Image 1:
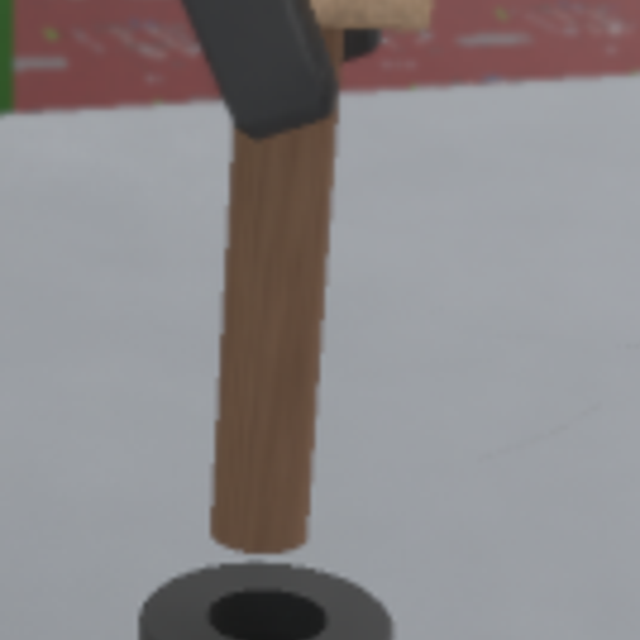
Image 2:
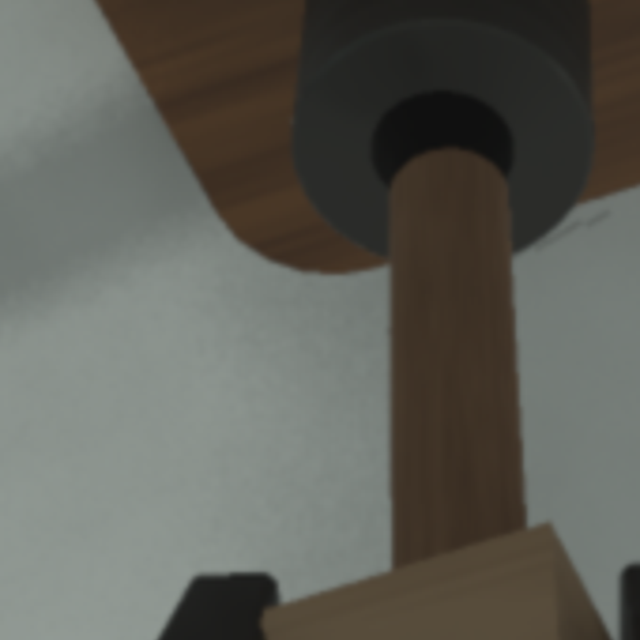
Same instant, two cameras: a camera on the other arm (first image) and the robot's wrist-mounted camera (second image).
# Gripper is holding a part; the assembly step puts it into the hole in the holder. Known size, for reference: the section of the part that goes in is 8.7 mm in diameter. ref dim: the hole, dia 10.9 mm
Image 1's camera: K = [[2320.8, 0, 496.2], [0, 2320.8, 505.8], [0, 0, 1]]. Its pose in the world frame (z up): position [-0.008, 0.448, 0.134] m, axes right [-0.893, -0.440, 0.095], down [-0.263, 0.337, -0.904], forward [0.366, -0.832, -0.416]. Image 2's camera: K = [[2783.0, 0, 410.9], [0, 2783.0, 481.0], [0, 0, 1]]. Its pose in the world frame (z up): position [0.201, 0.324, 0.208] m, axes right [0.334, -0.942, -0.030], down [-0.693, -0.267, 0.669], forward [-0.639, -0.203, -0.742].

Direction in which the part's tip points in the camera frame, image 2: [-0.01, -0.67, 0.74]
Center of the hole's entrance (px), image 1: (267, 617)
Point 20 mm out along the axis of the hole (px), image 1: (280, 413)

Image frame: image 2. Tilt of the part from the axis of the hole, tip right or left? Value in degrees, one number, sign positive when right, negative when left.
-2

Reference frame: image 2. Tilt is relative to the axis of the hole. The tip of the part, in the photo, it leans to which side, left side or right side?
left

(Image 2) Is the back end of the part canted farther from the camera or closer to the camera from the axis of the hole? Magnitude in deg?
0°

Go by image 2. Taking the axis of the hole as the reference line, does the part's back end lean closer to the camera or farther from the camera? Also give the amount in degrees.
0°

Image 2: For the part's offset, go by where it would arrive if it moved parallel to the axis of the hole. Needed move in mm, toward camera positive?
-1.4 mm
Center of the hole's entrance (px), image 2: (442, 151)
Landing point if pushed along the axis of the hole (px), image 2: (451, 136)
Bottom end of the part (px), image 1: (258, 534)
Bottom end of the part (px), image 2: (448, 198)
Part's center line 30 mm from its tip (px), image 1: (279, 208)
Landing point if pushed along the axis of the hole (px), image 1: (254, 611)

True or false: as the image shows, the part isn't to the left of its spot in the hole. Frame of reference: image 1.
False

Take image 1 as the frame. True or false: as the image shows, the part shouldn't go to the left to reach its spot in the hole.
True

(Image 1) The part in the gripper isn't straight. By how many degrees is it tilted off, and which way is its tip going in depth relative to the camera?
2°, tip toward the camera

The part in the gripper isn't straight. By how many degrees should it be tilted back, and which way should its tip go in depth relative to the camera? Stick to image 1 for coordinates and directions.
2°, tip away from the camera
